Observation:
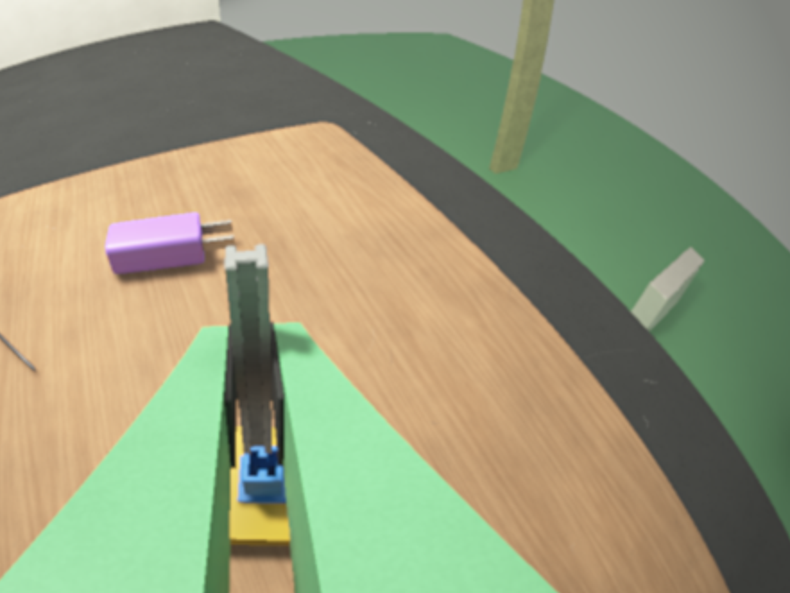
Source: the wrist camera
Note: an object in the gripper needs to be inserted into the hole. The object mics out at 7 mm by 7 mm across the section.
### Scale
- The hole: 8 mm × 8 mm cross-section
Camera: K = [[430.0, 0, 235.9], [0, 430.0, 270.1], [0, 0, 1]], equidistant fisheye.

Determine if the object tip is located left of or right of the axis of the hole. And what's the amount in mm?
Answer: left, 1.1 mm
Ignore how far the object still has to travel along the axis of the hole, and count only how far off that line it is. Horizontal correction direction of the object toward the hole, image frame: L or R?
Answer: R
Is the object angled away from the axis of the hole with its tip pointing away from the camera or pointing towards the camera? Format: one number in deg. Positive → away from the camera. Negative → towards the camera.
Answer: -10
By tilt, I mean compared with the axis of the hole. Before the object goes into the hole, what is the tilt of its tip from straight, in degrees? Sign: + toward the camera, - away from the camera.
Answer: +10°
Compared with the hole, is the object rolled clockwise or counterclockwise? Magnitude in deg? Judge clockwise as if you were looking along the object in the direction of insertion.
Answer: counterclockwise, 4°
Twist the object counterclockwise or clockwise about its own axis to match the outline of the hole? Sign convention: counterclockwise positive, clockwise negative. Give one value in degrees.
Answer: -4
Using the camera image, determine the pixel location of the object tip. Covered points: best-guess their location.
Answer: (257, 442)
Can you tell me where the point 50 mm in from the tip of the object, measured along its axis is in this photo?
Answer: (247, 277)
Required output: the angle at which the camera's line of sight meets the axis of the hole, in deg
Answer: 21°
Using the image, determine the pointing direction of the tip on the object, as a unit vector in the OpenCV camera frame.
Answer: [0.07, 0.83, 0.55]
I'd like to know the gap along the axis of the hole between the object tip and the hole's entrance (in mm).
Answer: 15.1 mm
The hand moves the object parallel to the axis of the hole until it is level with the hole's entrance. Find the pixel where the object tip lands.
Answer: (259, 463)
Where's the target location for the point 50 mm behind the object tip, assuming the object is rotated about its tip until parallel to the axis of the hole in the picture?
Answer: (247, 311)
